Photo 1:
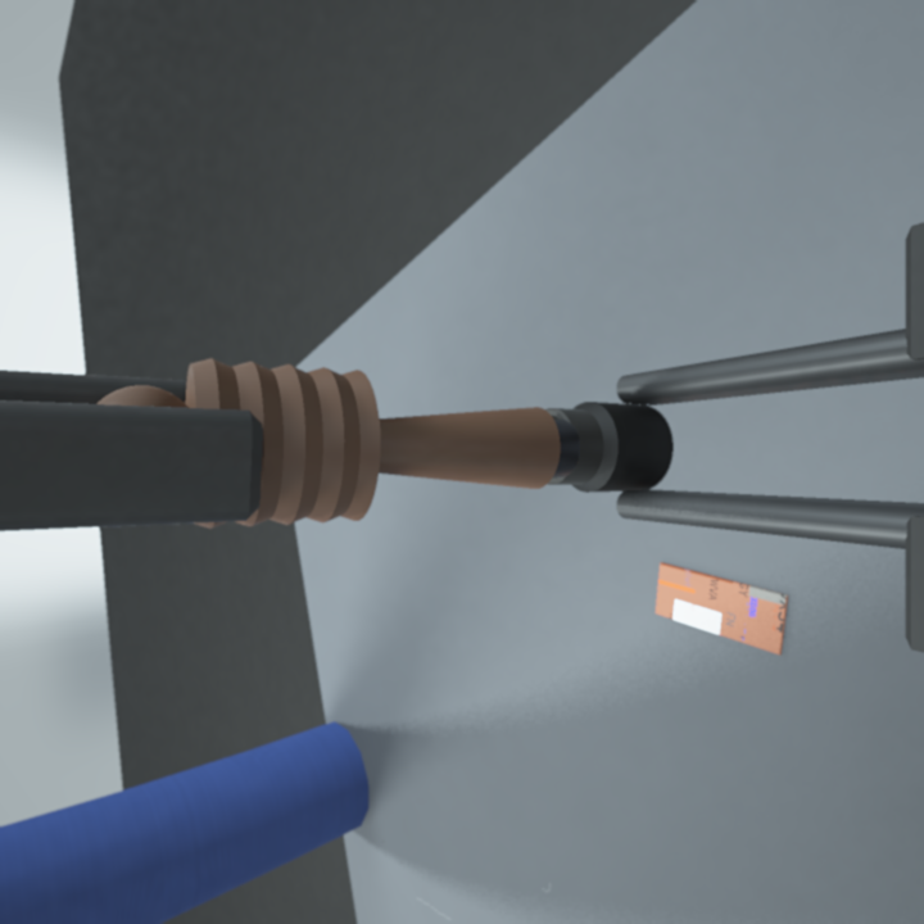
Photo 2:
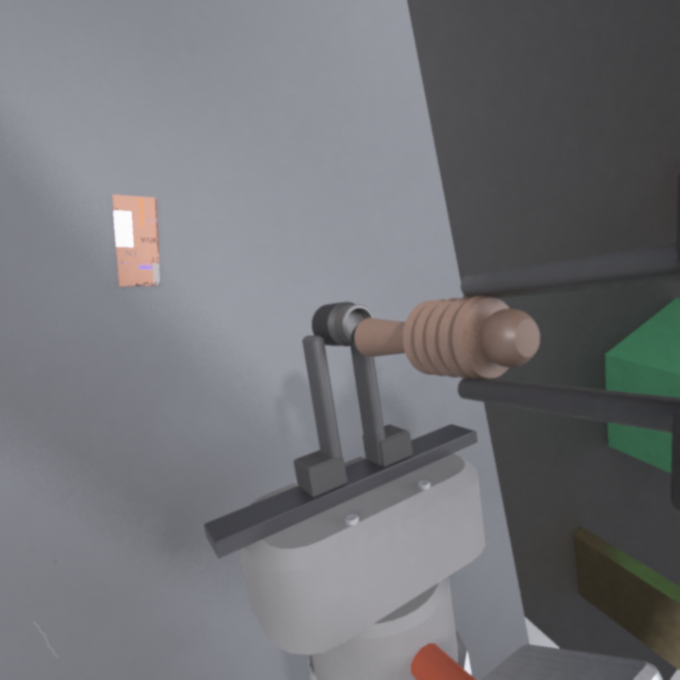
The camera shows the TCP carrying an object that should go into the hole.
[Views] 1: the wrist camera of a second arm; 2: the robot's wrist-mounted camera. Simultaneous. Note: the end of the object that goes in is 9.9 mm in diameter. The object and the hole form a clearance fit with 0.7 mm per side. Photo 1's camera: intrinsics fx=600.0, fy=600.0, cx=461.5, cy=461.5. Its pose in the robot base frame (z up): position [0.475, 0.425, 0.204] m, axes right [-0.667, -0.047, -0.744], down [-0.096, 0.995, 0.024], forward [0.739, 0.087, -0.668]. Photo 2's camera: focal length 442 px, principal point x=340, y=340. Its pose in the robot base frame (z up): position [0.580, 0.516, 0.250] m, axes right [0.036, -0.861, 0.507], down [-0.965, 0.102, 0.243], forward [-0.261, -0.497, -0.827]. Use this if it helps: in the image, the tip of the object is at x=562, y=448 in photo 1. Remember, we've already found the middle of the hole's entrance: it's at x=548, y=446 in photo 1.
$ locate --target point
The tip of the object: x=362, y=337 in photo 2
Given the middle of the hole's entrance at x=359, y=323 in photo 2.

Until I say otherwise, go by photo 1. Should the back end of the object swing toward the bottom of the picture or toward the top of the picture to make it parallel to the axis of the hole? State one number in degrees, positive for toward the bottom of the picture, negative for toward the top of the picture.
0

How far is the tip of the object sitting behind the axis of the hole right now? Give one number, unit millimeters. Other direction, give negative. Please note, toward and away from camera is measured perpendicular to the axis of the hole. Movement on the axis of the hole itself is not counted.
-5.0

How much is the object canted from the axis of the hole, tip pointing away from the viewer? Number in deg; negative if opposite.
0

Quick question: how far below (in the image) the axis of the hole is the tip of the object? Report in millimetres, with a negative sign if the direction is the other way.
0.3

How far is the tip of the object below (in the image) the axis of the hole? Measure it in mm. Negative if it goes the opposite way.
0.3
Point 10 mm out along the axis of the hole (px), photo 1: x=500, y=445
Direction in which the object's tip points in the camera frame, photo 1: [0.88, 0.00, 0.47]
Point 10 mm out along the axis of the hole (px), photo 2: x=375, y=322
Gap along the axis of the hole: 0.7 mm
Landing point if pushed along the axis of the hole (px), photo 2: x=361, y=337
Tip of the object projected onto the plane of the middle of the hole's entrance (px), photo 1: x=565, y=448

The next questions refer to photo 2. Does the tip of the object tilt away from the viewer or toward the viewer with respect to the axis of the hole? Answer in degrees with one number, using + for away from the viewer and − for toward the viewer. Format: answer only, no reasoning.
0
